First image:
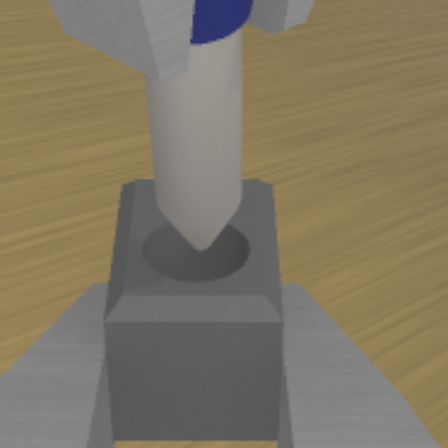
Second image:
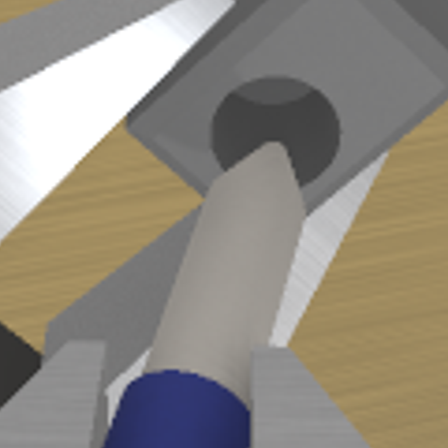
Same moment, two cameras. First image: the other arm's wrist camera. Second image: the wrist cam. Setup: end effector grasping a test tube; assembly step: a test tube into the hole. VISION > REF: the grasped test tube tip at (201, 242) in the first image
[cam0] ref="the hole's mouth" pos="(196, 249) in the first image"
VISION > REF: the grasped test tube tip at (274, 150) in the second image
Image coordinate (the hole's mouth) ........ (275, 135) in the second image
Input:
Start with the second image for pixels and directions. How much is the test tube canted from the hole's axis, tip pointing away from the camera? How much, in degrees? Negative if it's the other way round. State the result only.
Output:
-11
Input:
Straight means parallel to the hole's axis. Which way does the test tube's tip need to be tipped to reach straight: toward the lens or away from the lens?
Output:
Away from the lens, by 11°.
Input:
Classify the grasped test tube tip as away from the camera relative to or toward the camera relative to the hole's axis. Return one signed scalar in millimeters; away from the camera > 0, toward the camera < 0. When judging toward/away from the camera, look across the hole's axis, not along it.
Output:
+1
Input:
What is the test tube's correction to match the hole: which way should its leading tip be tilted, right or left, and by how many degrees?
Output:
Left, 13 degrees
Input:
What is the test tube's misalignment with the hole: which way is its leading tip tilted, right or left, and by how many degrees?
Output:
Right, 13 degrees
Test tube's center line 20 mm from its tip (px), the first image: (196, 134)
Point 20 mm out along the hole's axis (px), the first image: (194, 113)
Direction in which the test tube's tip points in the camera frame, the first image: [0.02, 0.61, 0.79]
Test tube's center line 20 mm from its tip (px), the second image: (233, 276)
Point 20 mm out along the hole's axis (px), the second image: (278, 230)
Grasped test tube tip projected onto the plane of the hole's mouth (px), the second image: (274, 143)
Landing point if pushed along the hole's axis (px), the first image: (201, 252)
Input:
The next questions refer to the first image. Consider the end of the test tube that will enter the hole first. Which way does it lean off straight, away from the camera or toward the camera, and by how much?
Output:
Away from the camera, 17°
